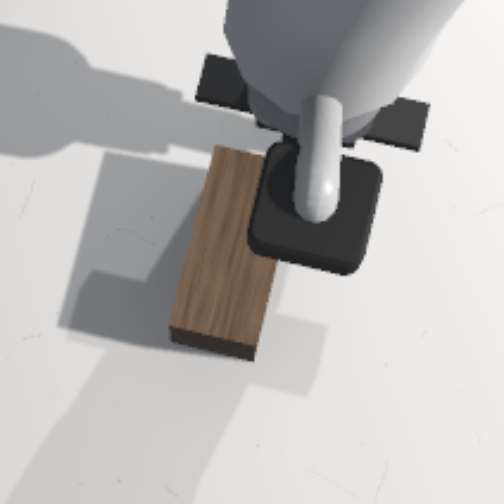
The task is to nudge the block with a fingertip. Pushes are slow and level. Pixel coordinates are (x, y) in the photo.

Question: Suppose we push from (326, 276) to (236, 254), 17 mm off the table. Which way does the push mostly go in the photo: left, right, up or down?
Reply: left

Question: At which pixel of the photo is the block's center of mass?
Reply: (234, 254)

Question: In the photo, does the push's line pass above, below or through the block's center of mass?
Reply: Through it

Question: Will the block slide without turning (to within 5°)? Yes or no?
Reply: Yes
